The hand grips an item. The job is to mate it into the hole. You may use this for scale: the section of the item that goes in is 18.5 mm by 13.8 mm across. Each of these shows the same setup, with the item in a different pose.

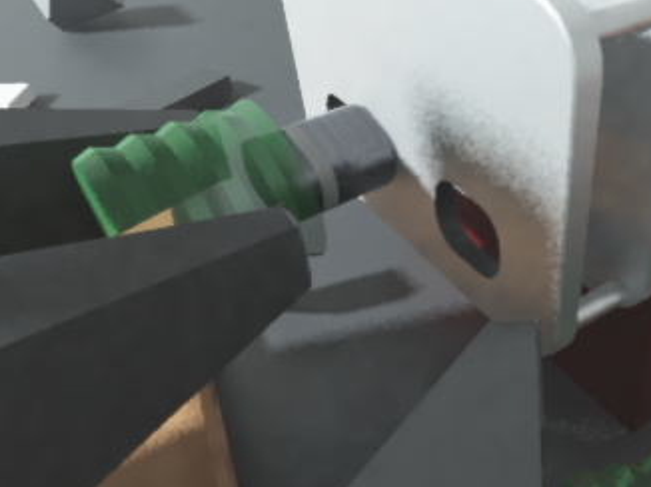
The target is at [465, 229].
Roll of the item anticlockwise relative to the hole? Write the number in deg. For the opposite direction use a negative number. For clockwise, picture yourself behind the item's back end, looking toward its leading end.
-16

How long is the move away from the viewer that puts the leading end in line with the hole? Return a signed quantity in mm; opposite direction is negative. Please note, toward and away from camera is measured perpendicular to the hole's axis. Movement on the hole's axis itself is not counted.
-24

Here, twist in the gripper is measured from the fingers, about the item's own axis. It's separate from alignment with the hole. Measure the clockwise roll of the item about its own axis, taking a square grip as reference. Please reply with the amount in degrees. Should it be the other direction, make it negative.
16

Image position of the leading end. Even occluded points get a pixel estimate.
[372, 142]

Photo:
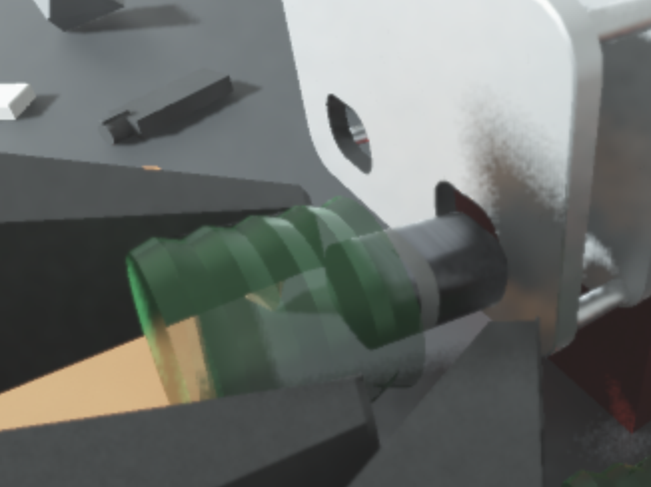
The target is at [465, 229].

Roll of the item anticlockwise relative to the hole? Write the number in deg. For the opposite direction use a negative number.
-1

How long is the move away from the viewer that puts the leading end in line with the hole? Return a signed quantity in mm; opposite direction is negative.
5

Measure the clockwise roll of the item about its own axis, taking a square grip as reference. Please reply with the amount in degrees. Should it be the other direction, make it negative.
-2

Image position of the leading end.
[477, 257]

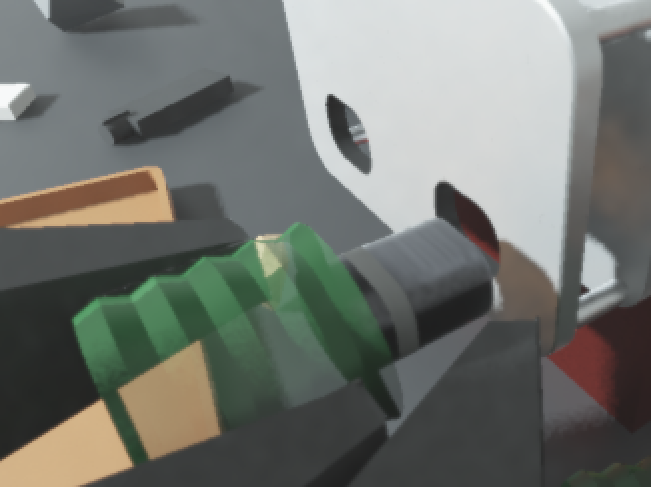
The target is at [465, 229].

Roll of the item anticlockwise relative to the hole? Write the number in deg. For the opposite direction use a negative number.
0

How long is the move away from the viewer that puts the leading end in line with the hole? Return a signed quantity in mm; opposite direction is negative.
12

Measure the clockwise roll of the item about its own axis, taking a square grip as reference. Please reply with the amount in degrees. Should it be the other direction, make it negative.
0

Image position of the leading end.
[461, 264]

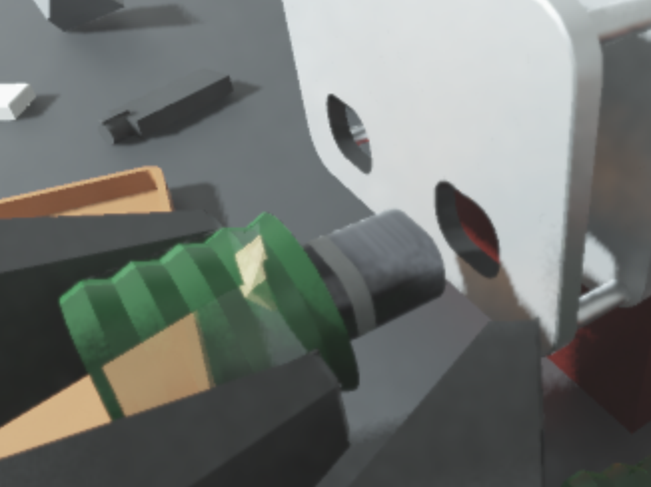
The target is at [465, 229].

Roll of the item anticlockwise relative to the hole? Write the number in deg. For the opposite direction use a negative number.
0

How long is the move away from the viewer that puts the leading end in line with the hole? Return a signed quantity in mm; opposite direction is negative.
0

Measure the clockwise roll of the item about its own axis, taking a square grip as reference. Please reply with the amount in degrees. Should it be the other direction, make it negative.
0

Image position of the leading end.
[418, 251]

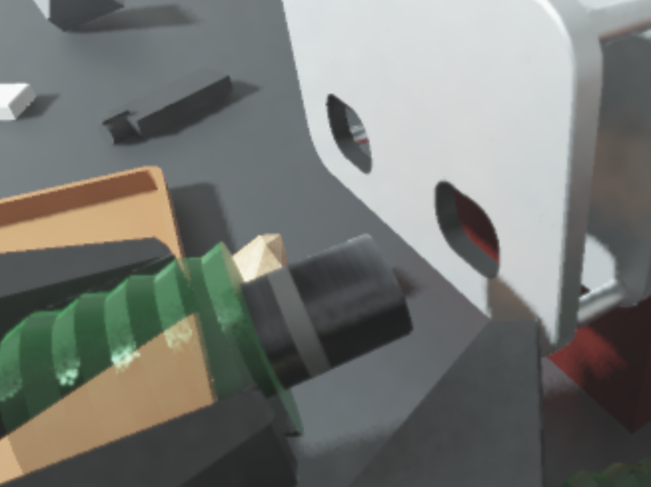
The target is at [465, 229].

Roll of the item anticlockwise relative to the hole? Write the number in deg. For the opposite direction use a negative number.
-1

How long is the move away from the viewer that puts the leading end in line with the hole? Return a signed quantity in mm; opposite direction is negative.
6

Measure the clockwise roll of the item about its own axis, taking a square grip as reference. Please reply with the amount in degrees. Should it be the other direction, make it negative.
3

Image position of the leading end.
[390, 282]

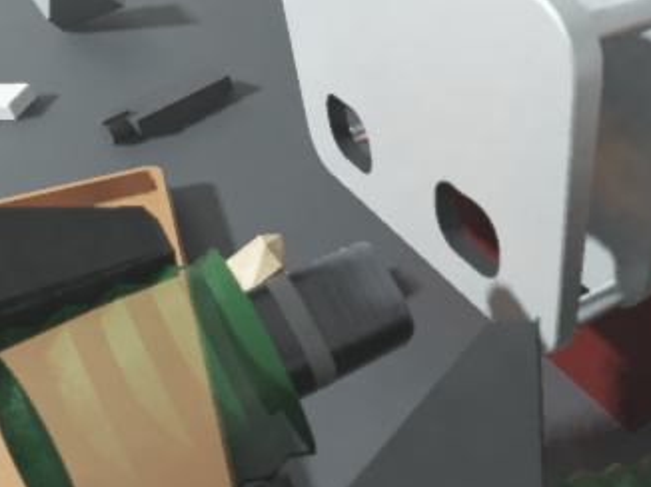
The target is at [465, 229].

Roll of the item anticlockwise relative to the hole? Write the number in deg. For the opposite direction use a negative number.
-30

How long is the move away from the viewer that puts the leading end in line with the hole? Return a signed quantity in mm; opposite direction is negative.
4

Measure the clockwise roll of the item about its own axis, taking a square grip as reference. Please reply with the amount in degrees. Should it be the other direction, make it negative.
-8

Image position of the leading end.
[385, 292]

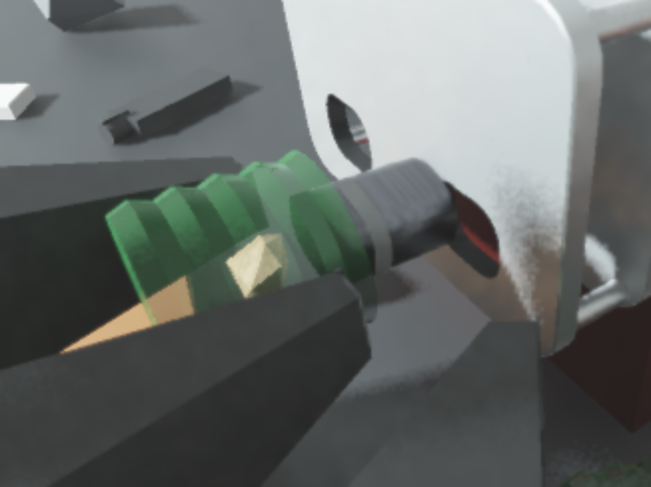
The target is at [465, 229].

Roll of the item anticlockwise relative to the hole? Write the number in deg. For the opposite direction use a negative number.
-10

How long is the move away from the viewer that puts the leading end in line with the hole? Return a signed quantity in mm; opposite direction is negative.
-6

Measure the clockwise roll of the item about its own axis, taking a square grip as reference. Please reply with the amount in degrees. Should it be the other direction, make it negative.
10

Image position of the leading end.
[431, 199]

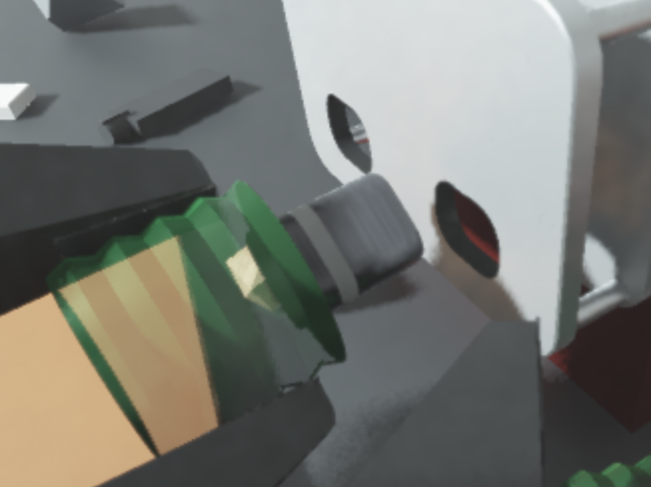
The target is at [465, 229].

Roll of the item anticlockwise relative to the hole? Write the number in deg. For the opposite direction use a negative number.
-41

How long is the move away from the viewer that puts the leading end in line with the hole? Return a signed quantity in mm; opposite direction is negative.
-5

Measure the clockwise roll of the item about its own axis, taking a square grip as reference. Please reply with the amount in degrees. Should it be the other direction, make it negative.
9

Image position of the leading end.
[395, 217]
